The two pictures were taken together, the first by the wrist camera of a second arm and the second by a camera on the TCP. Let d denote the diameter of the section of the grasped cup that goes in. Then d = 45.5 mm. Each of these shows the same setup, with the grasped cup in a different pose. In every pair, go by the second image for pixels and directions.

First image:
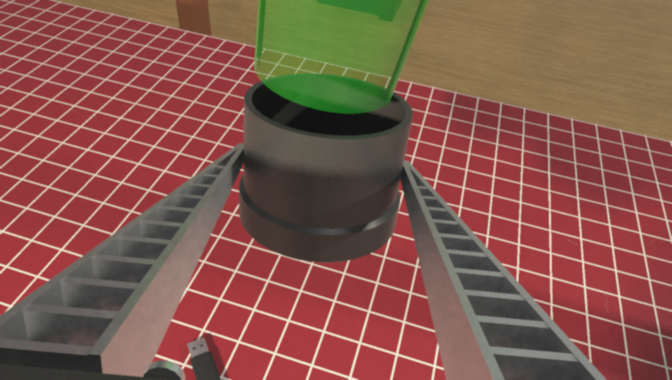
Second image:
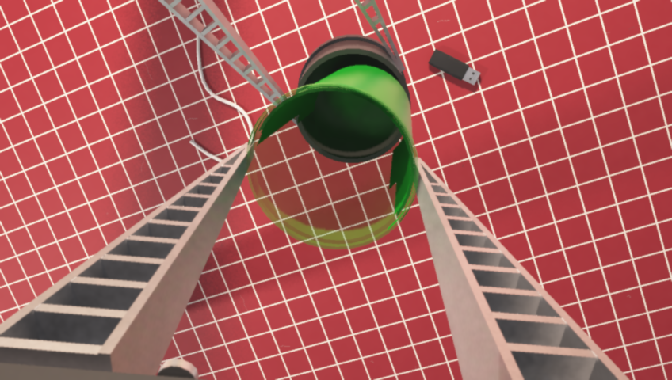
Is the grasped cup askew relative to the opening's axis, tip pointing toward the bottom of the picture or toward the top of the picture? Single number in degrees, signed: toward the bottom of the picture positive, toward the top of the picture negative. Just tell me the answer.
0.9
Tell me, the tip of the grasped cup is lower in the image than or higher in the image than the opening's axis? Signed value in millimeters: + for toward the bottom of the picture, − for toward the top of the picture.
1
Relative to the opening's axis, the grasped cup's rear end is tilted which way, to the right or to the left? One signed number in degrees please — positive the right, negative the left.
-8.9
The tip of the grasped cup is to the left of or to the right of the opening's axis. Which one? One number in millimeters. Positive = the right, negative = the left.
4

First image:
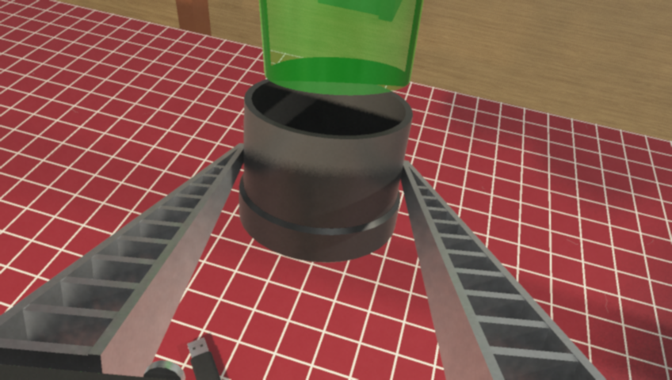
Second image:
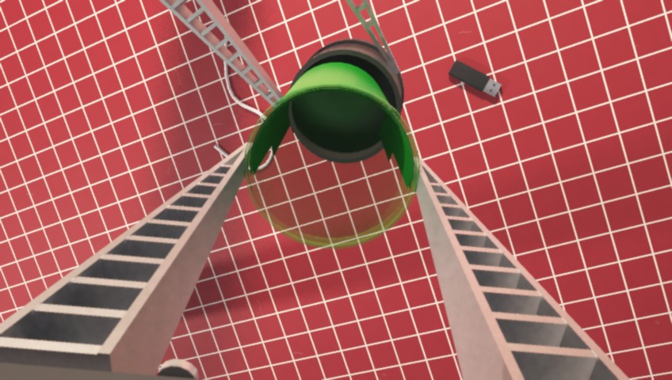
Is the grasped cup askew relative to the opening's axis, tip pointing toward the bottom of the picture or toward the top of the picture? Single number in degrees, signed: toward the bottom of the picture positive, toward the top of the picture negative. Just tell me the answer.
-1.9
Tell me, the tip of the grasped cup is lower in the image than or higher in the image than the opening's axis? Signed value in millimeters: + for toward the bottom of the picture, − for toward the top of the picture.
0
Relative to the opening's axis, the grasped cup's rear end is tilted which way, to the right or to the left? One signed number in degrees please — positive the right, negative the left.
5.8
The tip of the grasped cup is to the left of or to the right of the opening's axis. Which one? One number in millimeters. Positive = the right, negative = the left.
-2

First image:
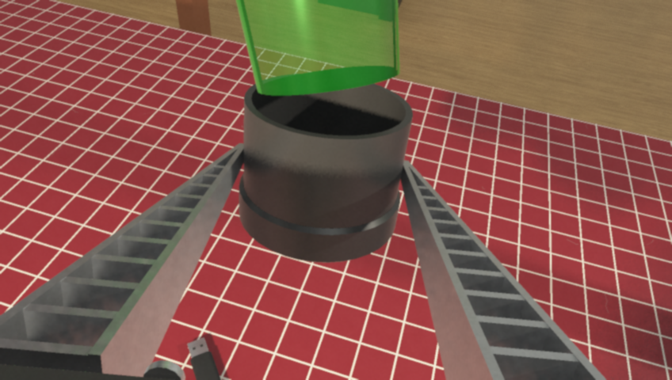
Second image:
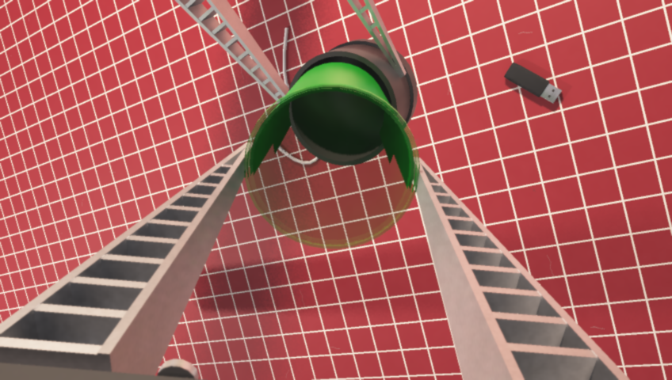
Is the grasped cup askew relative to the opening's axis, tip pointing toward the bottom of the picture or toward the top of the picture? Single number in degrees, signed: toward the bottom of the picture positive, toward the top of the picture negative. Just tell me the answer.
-1.3
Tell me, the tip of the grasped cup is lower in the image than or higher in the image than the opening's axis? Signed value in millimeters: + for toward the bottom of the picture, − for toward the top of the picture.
-1
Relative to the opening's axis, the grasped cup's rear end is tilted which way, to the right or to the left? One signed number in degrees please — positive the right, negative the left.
17.3
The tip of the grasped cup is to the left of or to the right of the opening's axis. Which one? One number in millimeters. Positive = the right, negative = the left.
1

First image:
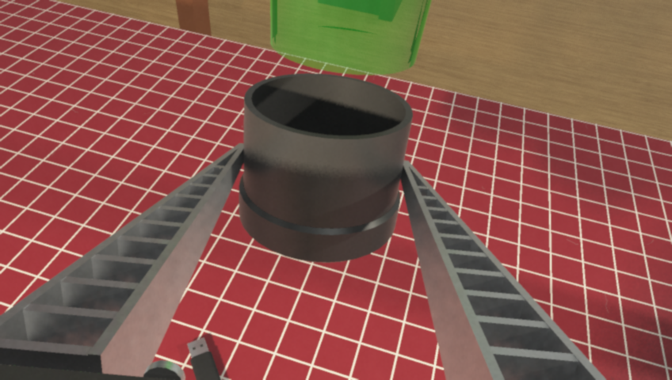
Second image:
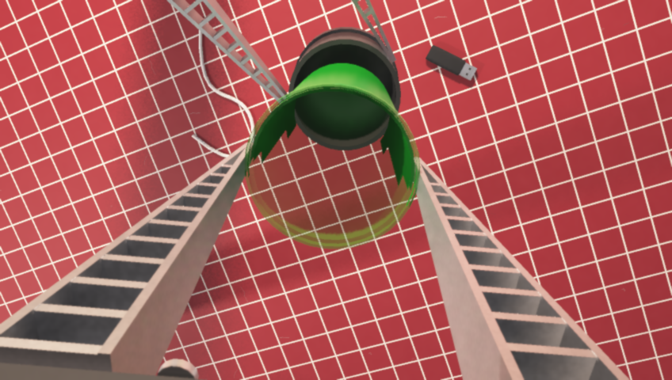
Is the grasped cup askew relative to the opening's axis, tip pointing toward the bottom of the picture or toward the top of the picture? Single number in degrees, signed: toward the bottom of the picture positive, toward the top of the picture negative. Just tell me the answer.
0.2
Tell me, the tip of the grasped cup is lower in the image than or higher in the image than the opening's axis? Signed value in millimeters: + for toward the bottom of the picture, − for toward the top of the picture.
4
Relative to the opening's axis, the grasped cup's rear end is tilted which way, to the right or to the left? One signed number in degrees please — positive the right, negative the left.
-1.2
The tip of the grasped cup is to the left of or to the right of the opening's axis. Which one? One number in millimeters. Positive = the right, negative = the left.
-1
